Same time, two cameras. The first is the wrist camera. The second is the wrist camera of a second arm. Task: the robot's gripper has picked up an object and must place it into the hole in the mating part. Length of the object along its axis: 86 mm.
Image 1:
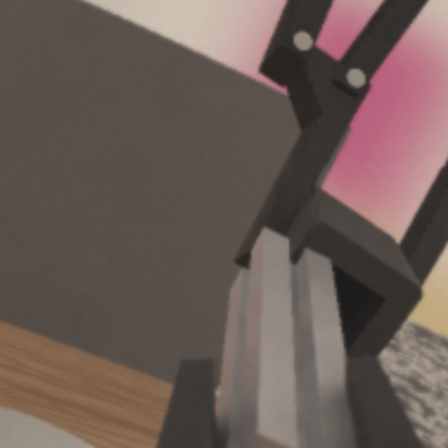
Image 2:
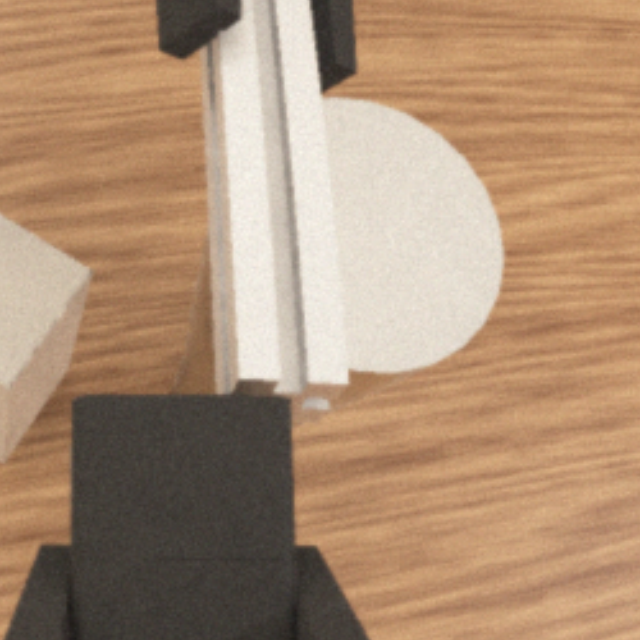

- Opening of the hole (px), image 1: (335, 309)
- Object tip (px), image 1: (280, 275)
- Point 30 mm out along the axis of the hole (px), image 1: (348, 360)
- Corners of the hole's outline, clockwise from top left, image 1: (326, 259), (386, 299), (343, 357), (283, 318)
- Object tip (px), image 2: (280, 401)
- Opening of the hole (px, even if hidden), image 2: (177, 425)
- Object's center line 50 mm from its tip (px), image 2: (260, 108)
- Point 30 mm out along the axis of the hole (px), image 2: (174, 229)
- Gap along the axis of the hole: 3 mm
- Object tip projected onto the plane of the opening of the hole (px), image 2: (281, 425)
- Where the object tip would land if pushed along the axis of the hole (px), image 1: (279, 270)

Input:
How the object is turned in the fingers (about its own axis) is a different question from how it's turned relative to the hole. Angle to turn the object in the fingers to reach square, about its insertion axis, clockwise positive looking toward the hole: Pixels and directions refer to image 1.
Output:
-27°

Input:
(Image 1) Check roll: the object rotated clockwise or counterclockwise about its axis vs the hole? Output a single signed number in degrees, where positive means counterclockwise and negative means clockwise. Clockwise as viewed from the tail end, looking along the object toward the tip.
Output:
+7

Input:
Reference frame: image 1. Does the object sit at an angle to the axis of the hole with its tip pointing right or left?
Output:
Right

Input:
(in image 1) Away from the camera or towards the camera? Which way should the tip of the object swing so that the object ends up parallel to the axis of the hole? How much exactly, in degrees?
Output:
Away, 3 deg

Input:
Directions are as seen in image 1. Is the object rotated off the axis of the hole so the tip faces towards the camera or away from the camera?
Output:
Towards

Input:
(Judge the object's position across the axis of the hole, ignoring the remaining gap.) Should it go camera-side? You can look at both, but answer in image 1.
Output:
No.

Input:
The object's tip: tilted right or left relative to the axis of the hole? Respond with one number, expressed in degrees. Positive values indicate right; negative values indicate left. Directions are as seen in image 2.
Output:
+1

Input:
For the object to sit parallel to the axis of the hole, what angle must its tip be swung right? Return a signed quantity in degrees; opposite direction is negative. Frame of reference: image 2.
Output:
-1

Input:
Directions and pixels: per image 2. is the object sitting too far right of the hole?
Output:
yes
